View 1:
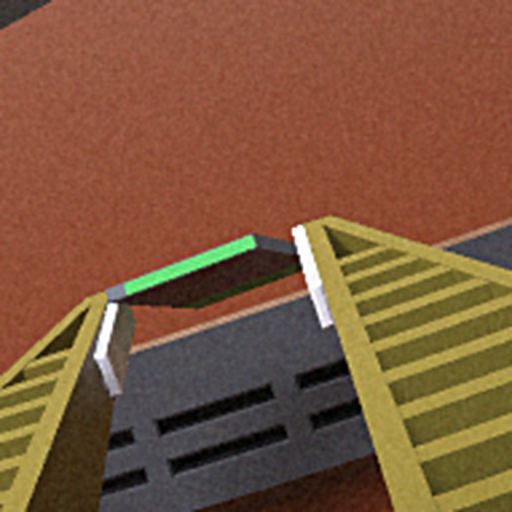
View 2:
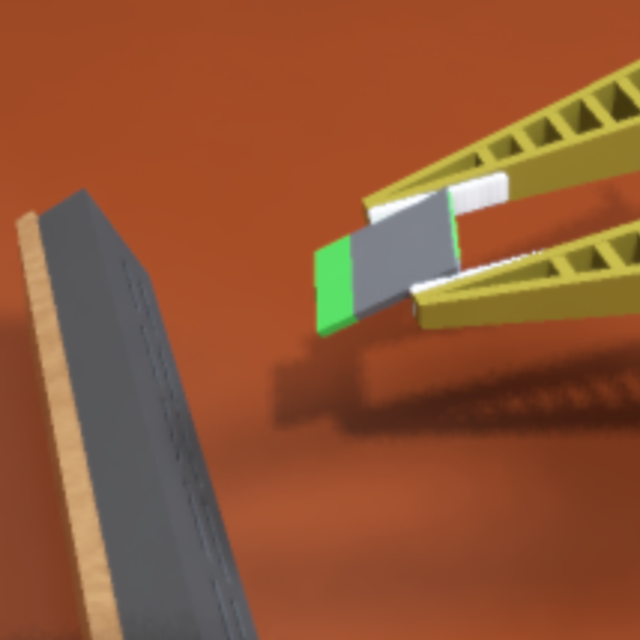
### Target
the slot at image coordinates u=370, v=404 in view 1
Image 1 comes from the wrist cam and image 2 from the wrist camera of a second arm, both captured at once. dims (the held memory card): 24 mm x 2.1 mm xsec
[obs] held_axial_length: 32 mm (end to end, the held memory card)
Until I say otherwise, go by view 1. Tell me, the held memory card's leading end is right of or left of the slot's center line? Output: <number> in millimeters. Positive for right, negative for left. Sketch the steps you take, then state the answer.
Leading end at (260, 280), slot at (370, 404)
Gap along the axis ≈ 46.9 mm
Pushed straight in, it lands at (274, 283)
Its miss has a component of 95.2 px left
Scale that way ≈ 4.88 px/mm
Offset = 95.2 / 4.88 = 19.5 mm
Answer: -19.5
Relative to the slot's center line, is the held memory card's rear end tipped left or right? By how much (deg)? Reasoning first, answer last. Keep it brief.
Leading end at (260, 280)
30 mm back along its center line: (184, 270)
If it were straight, that would be at (247, 276)
The difference has a component of 63.9 px left
At about 7.12 px/mm, that's 63.9 / 7.12 = 9.0 mm
Its rear end leans asin(9.0 / 30) = 17° that way, so its leading end points right
Answer: 17 deg left
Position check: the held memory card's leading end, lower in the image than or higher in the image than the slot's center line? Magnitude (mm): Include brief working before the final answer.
Leading end at (260, 280), slot at (370, 404)
Gap along the axis ≈ 46.9 mm
Pushed straight in, it lands at (274, 283)
Its miss has a component of 121.3 px up in the image
Scale that way ≈ 4.86 px/mm
Offset = 121.3 / 4.86 = 25.0 mm
Answer: 25.0 mm higher
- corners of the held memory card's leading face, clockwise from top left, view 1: (195, 297), (324, 249), (328, 261), (199, 309)
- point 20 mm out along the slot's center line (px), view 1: (373, 414)
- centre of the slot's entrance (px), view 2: (189, 450)
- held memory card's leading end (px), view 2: (318, 294)
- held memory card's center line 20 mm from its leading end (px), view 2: (401, 254)
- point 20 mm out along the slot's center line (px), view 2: (260, 410)
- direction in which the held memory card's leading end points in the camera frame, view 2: [-0.82, 0.31, 0.48]
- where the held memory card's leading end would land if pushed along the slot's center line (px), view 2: (132, 402)
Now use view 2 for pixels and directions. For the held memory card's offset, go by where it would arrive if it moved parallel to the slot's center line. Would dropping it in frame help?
Yes
